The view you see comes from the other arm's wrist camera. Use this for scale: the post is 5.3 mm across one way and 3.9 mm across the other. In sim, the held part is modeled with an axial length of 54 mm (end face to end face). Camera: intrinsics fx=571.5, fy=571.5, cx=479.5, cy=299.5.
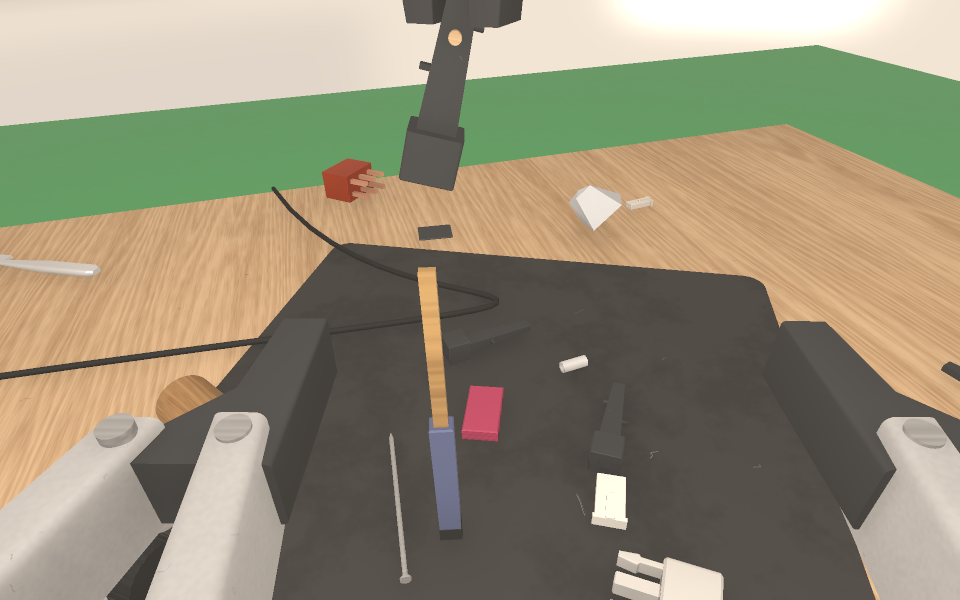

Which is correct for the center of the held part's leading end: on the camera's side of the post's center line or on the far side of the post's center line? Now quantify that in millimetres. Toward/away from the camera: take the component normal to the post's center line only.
far side, 3 mm
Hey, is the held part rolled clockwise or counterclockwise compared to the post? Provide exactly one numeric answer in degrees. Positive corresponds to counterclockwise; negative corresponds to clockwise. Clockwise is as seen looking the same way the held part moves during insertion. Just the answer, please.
-1.6
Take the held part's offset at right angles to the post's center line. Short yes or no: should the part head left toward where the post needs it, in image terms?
Yes
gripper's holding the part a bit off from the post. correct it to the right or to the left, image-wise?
to the left
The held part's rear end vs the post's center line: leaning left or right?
right
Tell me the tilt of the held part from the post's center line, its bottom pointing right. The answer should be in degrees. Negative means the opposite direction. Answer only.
-15.1
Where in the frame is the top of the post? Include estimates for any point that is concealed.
[426, 270]
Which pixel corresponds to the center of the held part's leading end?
[427, 176]
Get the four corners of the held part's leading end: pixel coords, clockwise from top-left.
[402, 161], [454, 173], [453, 192], [398, 180]
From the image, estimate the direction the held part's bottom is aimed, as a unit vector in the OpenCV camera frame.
[-0.23, 0.81, 0.54]
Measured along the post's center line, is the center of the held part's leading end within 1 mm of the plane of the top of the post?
no
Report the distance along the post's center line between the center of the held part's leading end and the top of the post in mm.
28 mm
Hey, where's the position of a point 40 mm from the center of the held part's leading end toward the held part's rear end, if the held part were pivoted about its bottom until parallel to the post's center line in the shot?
[413, 14]
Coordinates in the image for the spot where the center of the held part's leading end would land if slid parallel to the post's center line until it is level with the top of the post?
[434, 264]
